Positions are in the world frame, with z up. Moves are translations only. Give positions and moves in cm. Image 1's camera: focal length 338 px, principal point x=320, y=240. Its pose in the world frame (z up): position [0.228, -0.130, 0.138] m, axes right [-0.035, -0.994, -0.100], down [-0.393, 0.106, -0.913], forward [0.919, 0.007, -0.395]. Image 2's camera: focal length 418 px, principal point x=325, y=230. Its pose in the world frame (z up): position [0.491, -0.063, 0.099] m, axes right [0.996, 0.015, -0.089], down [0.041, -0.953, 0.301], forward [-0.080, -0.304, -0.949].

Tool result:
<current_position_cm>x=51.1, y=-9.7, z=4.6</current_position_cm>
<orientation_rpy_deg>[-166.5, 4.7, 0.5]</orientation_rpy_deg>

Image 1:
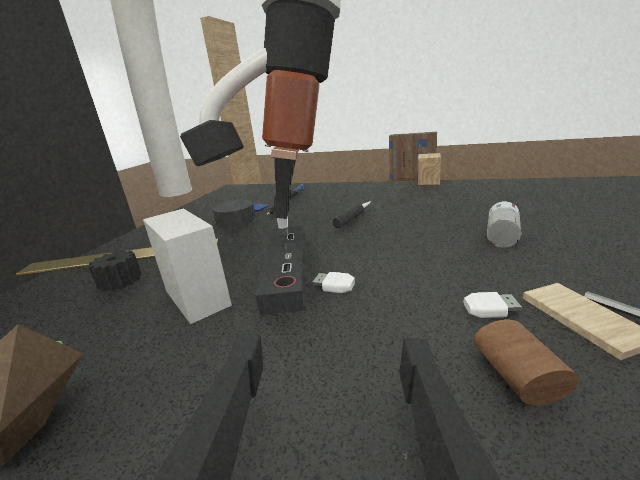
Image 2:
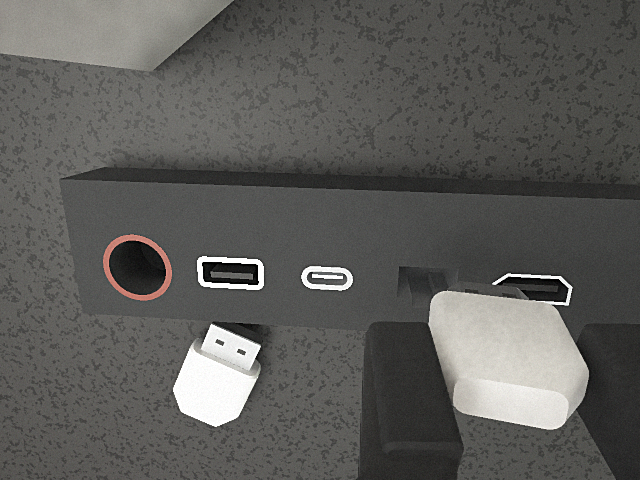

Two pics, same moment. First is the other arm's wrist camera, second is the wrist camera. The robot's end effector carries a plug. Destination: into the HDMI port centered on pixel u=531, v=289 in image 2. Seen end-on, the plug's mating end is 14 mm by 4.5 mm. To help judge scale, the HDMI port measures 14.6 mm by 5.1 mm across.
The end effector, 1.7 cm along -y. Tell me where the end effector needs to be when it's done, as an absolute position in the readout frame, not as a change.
x=51.1, y=-11.4, z=4.6
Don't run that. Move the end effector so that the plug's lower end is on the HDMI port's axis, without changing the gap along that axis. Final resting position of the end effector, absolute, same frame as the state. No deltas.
x=52.3, y=-10.0, z=4.6
